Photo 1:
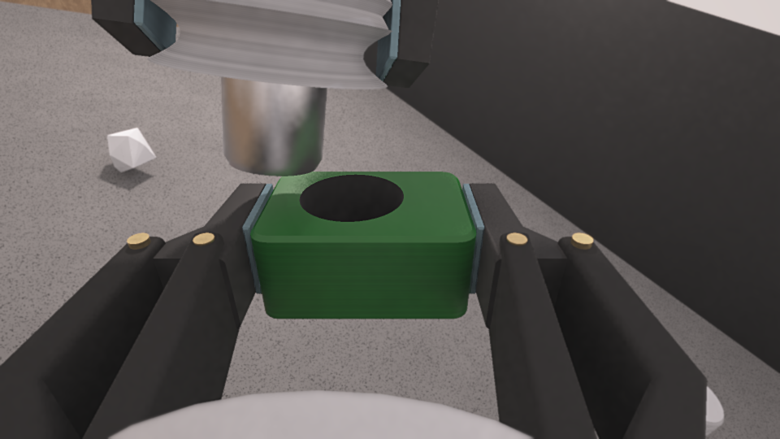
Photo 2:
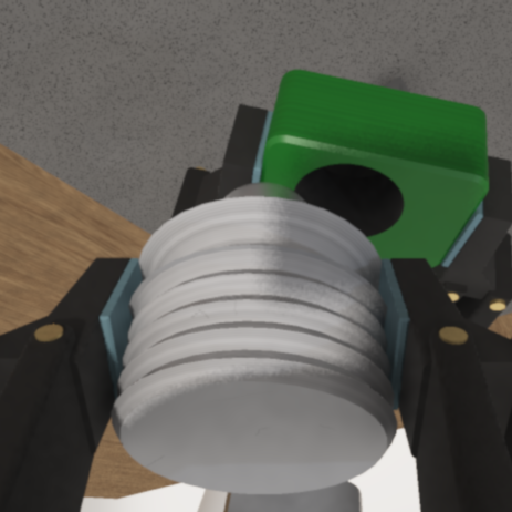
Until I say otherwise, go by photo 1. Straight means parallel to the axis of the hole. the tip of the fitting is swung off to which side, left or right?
left
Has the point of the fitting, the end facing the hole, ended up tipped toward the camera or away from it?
Toward the camera
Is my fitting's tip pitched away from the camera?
No.
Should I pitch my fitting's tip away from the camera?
Yes.
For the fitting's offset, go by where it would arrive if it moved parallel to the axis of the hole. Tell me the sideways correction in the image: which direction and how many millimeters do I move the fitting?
Right, 21 mm
